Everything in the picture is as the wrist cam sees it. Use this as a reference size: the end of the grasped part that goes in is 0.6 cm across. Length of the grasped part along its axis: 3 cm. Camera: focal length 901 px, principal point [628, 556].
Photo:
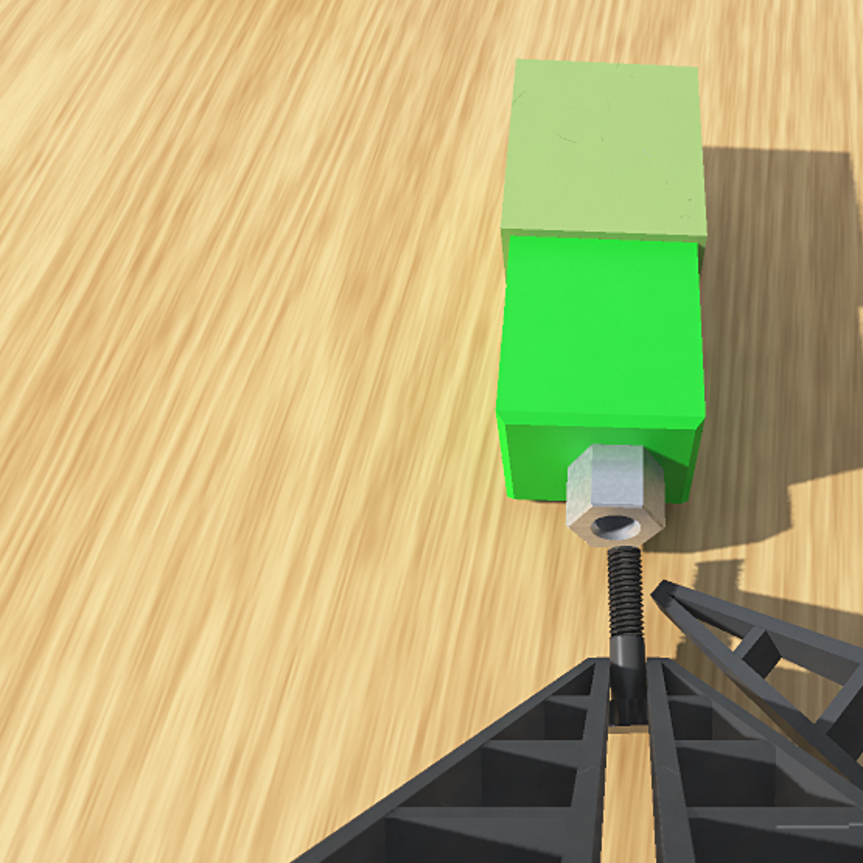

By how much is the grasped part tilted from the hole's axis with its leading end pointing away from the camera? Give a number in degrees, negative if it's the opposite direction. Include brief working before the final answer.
If it were straight, the grasped part would be seen about 62° from end-on
It's seen about 74° from end-on
Its tail end leans 74 - 62 = 12° away from the camera, so its leading end points towards the camera
Answer: -12
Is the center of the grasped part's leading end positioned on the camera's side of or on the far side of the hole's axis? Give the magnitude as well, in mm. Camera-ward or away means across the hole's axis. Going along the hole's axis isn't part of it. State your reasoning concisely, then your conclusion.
Leading end at [624, 550], hole at [615, 528]
Gap along the axis ≈ 3.8 mm
Pushed straight in, it lands at [624, 531]
Its miss has a component of 2.9 px away from the camera
Scale that way ≈ 2.88 px/mm
Offset = 2.9 / 2.88 = 1.0 mm
Answer: 1.0 mm to the far side
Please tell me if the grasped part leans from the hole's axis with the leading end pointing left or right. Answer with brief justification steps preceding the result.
Leading end at [624, 550]
20 mm back along its center line: [628, 668]
If it were straight, that would be at [623, 661]
The difference has a component of 4.4 px right
At about 6.22 px/mm, that's 4.4 / 6.22 = 0.7 mm
Its tail end leans asin(0.7 / 20) = 2° that way, so its leading end points left
Answer: left
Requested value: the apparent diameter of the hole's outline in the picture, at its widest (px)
39
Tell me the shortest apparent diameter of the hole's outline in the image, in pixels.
19
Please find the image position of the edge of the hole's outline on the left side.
[595, 528]
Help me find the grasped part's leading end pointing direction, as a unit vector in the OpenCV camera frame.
[-0.03, -0.96, 0.27]
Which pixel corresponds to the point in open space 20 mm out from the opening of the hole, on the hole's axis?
[614, 637]
